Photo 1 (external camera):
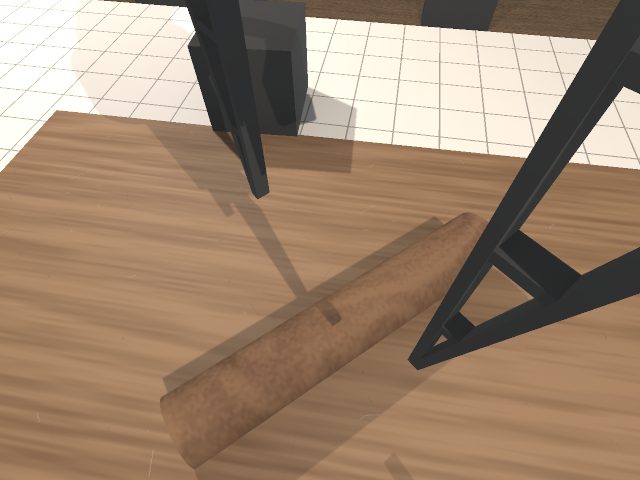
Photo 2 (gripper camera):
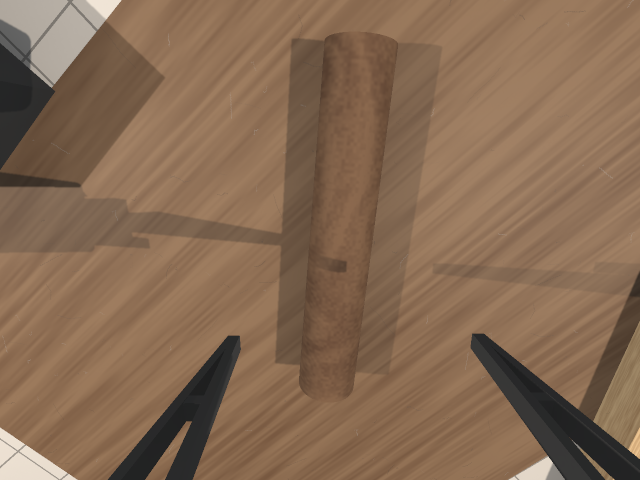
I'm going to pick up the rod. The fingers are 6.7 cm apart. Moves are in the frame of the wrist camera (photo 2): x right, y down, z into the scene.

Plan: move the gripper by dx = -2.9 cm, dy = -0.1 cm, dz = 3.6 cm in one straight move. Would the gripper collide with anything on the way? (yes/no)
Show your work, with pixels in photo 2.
Path of the gripper's tip: (355, 341) to (273, 310)
Height above the table: 7.7 cm to 4.2 cm
Nothing is in the way.
Answer: no
